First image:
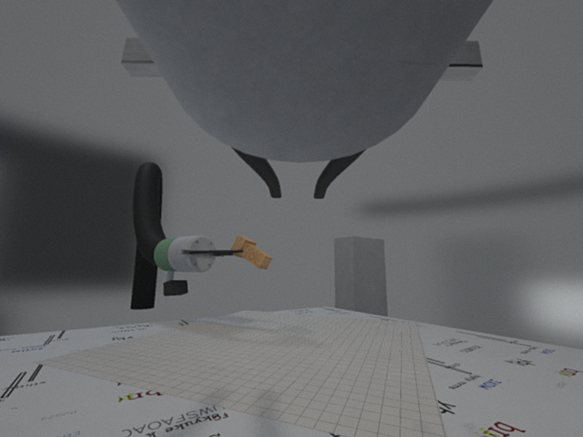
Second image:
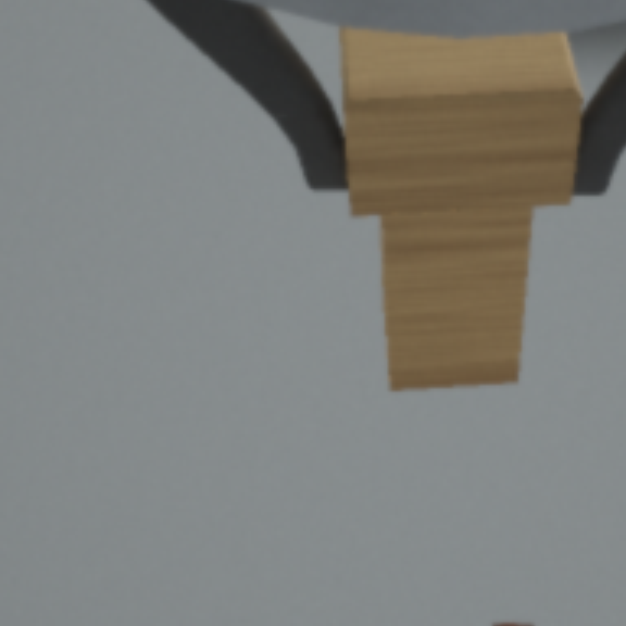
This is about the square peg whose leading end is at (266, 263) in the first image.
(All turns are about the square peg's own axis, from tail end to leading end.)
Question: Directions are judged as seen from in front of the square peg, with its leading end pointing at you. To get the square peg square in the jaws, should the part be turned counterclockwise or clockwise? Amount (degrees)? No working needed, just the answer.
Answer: 6° counterclockwise

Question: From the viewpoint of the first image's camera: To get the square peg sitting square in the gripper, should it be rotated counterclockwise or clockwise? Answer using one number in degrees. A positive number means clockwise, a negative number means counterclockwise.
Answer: -6

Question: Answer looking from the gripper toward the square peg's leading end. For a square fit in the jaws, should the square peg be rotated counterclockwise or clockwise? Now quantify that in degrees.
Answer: 6° clockwise

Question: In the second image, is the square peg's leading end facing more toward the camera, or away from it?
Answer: away

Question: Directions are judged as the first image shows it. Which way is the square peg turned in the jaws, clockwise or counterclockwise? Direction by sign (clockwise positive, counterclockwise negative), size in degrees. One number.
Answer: 6
